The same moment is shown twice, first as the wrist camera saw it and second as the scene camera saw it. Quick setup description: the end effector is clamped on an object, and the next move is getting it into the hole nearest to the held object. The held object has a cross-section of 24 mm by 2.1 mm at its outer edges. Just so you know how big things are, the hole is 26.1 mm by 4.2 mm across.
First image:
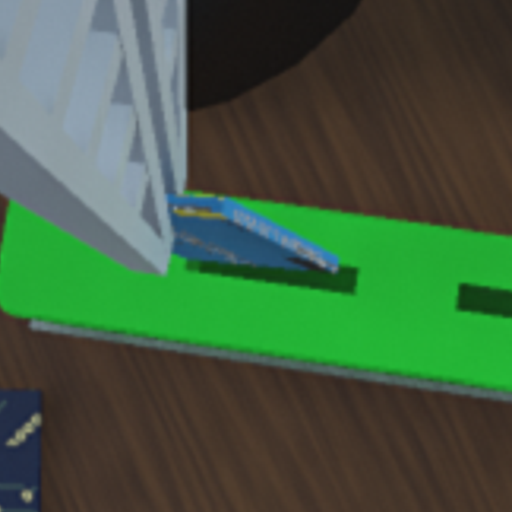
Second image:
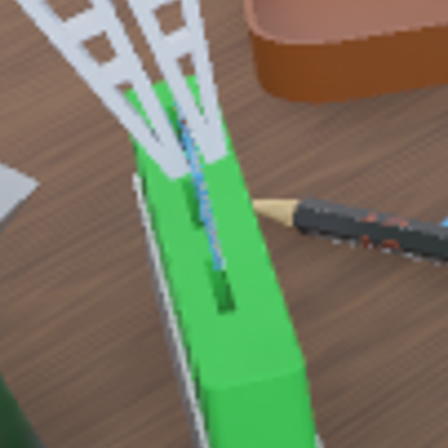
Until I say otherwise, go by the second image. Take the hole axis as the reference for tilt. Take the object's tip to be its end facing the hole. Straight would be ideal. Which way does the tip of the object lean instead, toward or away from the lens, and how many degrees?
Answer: Away from the lens, 21°

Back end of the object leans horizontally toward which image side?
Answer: Left

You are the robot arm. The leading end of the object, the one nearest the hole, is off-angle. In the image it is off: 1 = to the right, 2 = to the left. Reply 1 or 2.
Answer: 1

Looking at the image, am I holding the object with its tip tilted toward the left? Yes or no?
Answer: No
